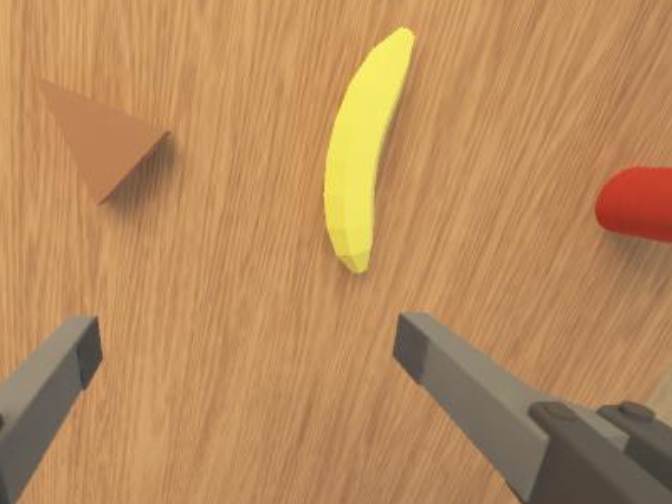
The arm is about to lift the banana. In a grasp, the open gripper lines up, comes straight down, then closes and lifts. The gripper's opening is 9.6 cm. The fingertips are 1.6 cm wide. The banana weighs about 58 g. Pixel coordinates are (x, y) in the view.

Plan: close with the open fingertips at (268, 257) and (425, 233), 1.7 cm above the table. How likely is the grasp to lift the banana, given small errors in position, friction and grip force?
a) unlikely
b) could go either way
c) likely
b
